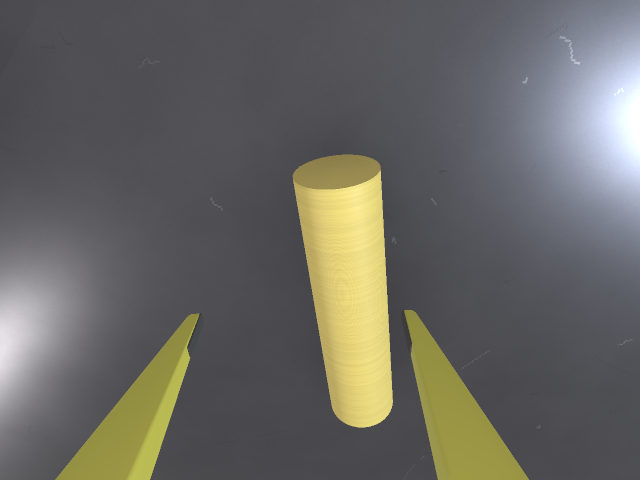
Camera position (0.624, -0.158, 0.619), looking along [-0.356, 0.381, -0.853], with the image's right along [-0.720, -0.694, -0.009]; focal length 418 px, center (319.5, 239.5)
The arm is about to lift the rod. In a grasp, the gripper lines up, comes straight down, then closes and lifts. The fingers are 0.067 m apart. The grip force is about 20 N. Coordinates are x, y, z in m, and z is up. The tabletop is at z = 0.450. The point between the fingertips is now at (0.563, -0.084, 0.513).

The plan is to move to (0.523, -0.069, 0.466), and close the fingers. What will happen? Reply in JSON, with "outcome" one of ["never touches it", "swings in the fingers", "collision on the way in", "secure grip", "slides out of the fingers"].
{"outcome": "secure grip"}

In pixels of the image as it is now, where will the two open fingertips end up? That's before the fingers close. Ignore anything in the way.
(275, 313) and (415, 311)

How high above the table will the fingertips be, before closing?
0.016 m

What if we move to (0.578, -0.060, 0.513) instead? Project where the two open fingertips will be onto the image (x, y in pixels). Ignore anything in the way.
(124, 332) and (316, 329)
